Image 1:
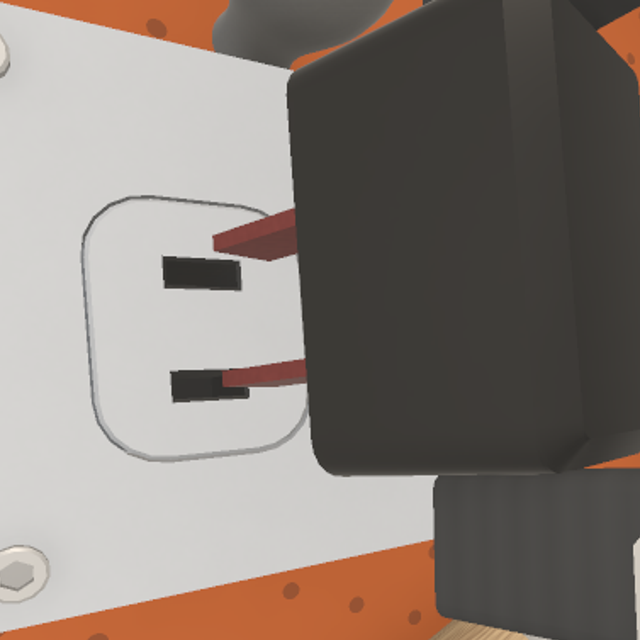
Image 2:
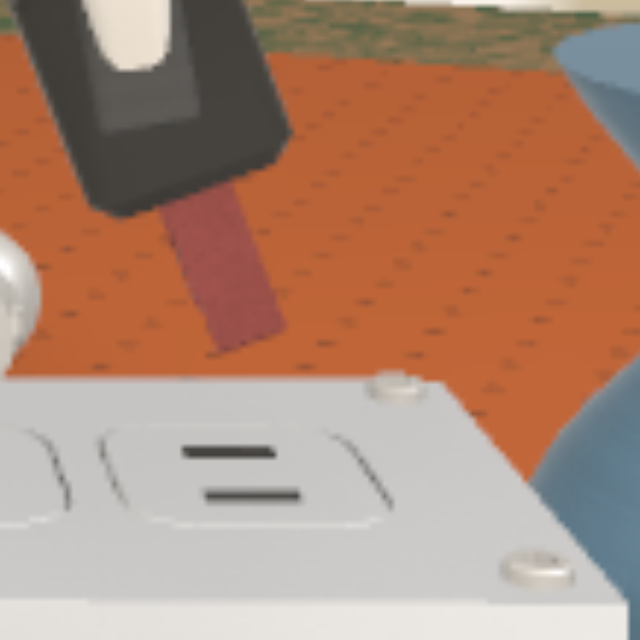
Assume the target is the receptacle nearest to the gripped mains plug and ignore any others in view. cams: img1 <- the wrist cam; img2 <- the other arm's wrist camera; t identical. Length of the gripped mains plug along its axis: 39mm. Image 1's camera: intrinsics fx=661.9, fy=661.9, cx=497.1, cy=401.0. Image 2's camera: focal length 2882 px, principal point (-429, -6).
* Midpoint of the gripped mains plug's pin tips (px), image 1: (244, 314)
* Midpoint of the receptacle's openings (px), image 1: (207, 329)
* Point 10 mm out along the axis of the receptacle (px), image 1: (230, 319)
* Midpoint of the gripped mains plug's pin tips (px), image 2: (240, 319)
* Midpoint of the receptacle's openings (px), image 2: (239, 472)
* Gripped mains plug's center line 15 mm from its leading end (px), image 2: (182, 167)
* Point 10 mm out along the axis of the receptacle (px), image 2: (242, 365)
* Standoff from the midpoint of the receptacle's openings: 14 mm
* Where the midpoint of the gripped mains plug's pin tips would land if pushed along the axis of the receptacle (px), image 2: (237, 472)
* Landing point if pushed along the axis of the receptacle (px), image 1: (209, 329)
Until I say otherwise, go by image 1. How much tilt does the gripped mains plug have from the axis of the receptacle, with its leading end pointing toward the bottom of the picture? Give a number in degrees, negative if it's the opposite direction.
+3.5
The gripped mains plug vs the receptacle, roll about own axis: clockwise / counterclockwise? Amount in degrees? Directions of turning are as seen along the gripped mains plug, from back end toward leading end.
Clockwise, 1.1 degrees
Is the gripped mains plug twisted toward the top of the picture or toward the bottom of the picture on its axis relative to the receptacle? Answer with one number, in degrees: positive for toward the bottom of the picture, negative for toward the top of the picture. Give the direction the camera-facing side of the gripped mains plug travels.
-1.1
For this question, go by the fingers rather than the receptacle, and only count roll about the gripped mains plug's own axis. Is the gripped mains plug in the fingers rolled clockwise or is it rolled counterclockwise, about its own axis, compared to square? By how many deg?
Counterclockwise, 4.9 degrees
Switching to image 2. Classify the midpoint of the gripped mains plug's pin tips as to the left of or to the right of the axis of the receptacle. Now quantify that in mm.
0 mm
